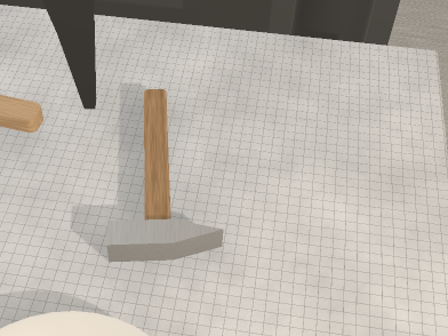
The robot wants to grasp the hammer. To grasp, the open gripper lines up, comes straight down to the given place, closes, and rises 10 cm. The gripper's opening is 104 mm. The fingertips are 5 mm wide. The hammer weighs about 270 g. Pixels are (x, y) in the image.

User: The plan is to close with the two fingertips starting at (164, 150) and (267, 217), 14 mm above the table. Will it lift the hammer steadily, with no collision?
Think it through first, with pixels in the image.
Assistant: Way in: a finger hits the hammer at (162, 150).
Answer: No
